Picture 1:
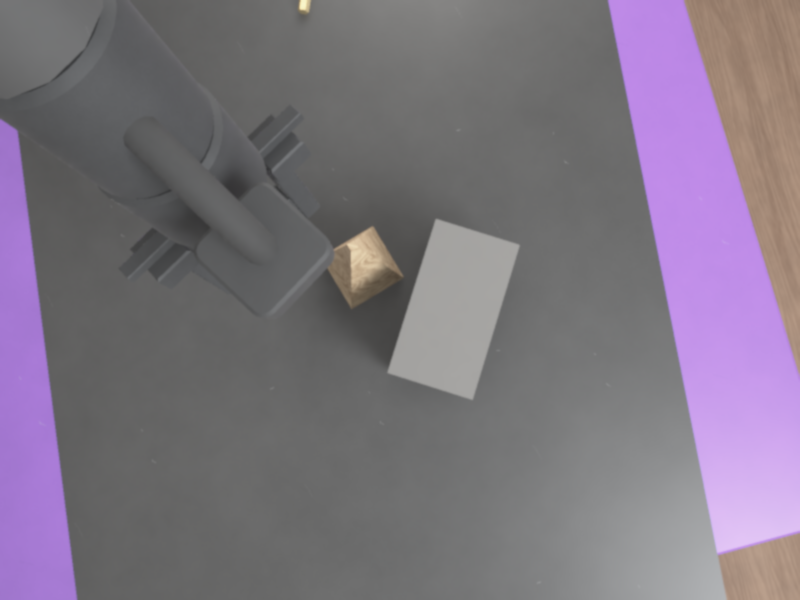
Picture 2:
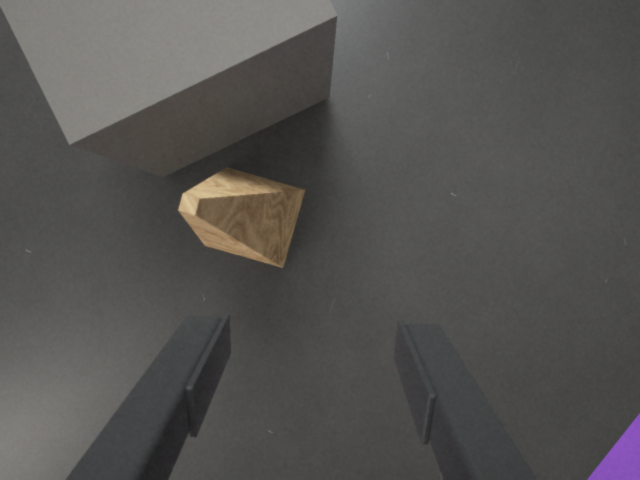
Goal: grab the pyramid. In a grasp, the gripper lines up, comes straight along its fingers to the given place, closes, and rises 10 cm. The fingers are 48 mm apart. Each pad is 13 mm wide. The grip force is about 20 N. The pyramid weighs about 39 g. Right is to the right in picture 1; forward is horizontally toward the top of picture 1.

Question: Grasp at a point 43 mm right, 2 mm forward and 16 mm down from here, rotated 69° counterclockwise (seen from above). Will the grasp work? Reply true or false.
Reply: true
